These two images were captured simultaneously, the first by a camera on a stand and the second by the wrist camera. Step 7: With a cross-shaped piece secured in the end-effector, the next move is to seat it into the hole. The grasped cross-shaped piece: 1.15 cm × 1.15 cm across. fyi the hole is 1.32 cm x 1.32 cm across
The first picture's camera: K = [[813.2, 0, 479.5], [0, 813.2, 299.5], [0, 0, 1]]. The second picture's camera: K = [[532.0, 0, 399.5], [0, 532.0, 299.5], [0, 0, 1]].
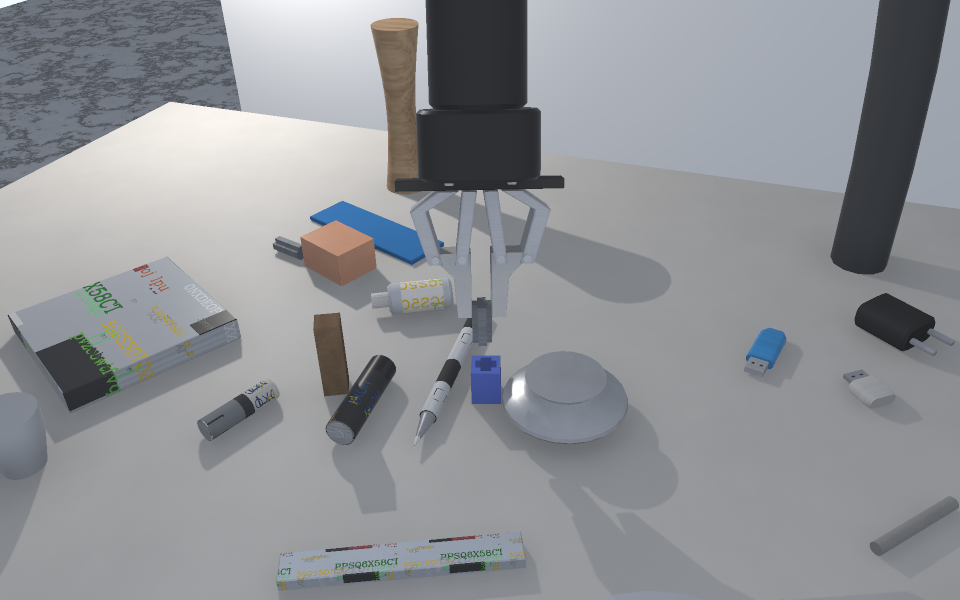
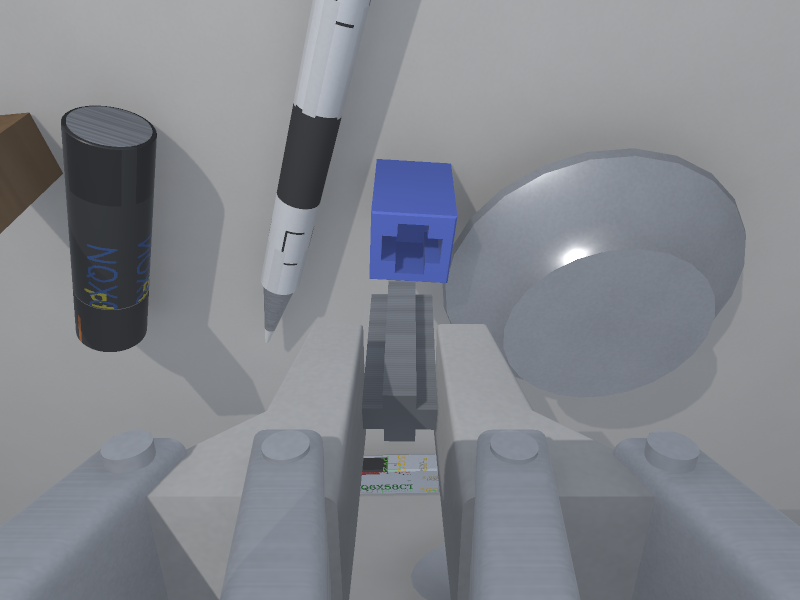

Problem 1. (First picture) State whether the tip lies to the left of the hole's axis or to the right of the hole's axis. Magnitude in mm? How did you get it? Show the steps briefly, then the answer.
Tip at (482, 340), hole at (485, 364)
Gap along the axis ≈ 18.0 mm
Pushed straight in, it lands at (482, 364)
Its miss has a component of 3.0 px to the left
Scale that way ≈ 1.64 px/mm
Offset = 3.0 / 1.64 = 1.8 mm
=> Left, 1.8 mm
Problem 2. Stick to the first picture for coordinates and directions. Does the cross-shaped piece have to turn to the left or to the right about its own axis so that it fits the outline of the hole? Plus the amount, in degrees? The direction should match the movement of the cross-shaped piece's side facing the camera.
Left, 3°
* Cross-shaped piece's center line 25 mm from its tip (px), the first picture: (481, 305)
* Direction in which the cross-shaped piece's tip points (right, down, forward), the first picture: [0.02, 0.83, 0.56]
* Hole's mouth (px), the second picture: (411, 250)
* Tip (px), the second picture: (401, 304)
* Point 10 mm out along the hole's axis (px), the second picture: (411, 278)
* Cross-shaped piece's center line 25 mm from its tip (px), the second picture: (399, 408)
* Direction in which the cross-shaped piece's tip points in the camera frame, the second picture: [0.02, -0.65, 0.76]
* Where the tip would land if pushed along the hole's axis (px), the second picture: (402, 249)
